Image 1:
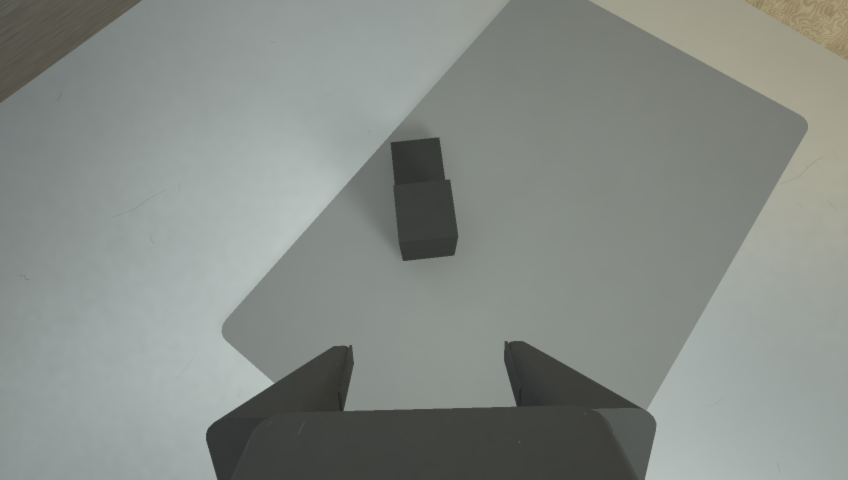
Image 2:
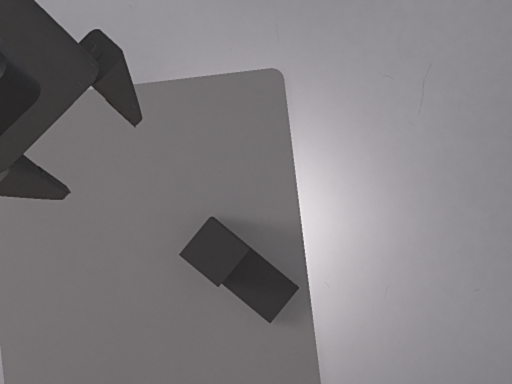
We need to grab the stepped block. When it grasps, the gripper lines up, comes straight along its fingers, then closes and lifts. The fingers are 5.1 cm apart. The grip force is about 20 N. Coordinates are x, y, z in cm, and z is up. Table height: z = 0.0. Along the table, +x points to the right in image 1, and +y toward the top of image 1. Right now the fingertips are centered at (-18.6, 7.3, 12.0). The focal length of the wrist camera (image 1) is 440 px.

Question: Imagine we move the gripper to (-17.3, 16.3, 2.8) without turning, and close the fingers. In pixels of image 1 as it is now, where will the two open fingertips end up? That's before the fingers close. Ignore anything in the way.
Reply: (408, 207) and (493, 205)

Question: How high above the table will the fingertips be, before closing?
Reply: 2.8 cm

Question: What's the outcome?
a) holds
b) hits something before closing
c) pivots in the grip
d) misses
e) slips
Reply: b

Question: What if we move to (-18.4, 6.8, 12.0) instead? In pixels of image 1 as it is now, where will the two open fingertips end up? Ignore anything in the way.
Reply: (358, 369) and (511, 365)

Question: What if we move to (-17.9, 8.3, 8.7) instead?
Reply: (383, 334) and (506, 331)

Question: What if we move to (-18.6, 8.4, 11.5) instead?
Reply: (357, 322) and (499, 318)

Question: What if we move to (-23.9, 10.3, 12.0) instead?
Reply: (211, 267) and (353, 263)
